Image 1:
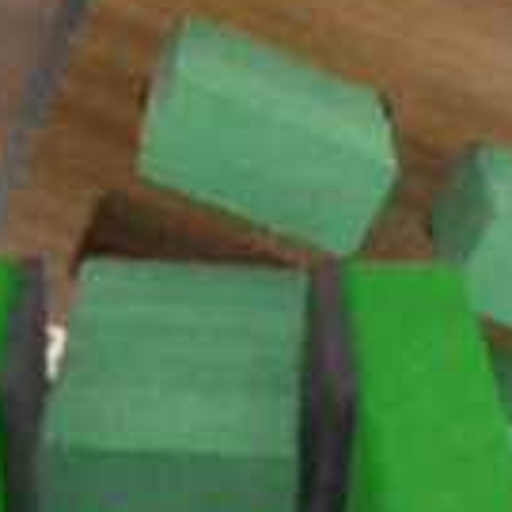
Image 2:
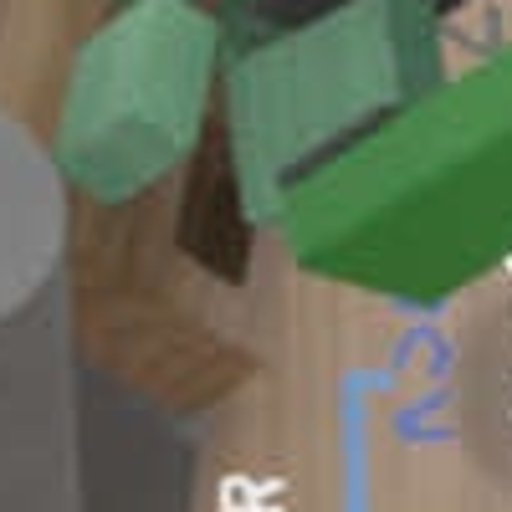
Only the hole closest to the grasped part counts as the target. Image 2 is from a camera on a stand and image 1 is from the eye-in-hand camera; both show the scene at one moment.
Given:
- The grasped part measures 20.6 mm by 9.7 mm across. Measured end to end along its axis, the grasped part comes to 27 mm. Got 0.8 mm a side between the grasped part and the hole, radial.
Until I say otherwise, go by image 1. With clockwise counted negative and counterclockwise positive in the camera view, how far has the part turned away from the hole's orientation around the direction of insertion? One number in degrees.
+22.0°

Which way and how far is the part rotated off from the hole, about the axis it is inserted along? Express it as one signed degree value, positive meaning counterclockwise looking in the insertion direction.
+22.0°

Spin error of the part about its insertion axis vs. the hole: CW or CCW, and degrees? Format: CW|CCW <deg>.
CCW 22.0

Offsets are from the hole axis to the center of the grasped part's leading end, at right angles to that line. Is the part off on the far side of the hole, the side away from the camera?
No

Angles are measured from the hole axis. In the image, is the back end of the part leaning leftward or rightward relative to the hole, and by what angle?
Leftward, 1.9°

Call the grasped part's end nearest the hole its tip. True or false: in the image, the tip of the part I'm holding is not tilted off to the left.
True

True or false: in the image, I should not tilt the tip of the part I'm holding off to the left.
False

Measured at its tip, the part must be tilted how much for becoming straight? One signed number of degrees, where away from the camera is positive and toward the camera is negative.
+6.3°

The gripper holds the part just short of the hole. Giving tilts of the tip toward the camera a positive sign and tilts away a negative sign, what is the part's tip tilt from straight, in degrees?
+6.3°

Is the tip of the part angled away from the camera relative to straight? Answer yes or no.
no

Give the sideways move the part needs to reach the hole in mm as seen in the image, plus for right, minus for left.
-1 mm

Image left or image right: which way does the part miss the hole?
Image right

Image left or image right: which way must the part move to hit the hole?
Image left
